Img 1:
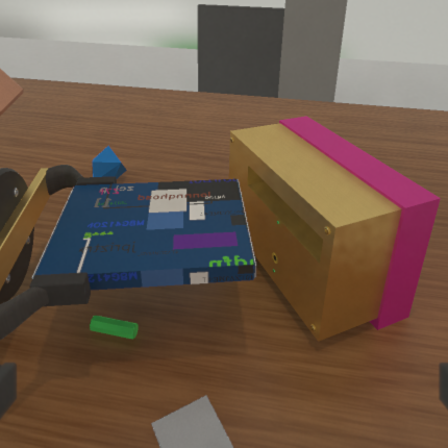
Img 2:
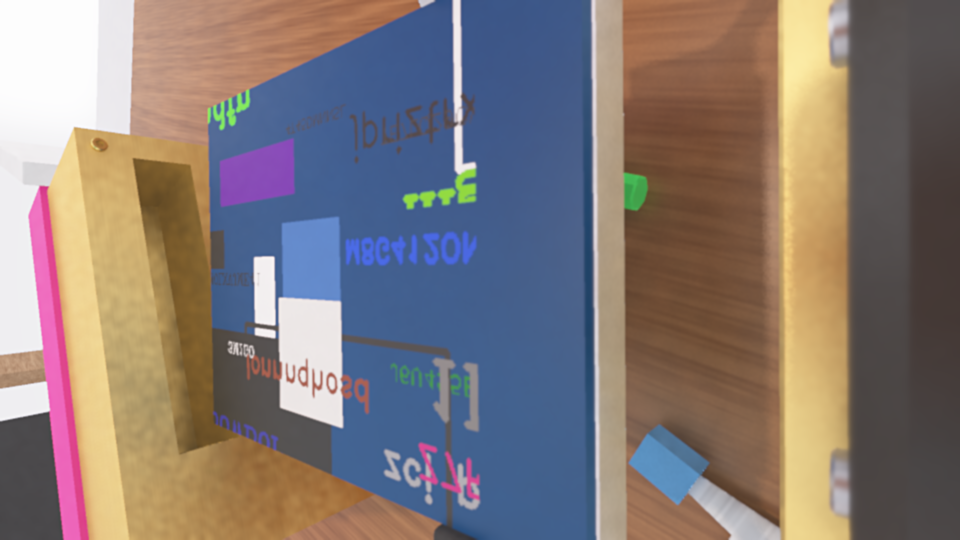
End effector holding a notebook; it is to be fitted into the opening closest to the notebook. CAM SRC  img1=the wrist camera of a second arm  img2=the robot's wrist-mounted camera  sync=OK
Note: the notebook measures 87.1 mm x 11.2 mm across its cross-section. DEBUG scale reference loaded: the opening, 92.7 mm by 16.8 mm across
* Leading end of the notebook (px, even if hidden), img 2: (229,266)
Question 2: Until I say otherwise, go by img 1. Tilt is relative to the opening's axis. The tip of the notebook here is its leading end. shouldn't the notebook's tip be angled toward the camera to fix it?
no
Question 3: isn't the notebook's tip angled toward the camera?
yes
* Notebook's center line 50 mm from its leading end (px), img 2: (332,265)
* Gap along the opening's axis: 25 mm
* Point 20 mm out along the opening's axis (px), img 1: (252,214)
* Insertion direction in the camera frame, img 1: [0.91, -0.14, 0.38]
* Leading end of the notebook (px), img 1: (245,222)
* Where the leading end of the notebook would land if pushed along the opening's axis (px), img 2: (198,291)
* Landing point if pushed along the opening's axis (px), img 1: (279,213)
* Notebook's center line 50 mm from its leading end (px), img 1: (165,226)
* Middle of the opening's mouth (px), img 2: (185,295)
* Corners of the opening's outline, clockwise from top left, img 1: (248,165), (323,239), (319,263), (247,184)
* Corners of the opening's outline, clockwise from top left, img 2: (132,157), (190,164), (239,436), (178,454)
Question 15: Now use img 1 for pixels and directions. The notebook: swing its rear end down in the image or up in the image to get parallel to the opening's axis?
Down
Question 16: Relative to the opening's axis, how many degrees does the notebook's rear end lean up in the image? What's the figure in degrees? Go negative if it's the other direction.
11
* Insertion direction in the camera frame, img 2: [-0.72, 0.32, 0.61]
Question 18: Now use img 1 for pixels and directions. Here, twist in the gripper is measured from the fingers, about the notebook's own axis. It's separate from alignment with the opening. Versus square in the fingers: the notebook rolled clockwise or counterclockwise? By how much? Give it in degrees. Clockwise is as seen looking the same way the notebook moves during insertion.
0°
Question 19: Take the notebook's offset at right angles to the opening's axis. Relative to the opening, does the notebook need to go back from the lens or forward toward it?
Forward toward the lens, 2 mm.
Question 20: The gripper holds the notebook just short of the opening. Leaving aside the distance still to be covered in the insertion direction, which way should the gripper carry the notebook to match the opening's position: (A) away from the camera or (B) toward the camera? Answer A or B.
B
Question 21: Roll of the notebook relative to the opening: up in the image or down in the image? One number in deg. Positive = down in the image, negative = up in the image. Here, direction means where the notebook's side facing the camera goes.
1
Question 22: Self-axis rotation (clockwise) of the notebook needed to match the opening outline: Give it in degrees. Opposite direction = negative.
-1
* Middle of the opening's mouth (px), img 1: (279,208)
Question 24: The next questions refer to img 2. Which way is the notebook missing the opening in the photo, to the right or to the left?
It's missing it to the right.
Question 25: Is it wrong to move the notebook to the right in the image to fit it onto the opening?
Yes
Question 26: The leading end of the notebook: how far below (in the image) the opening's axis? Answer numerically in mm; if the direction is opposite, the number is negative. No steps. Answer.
-2
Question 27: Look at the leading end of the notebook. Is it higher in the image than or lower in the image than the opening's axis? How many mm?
Higher, 2 mm
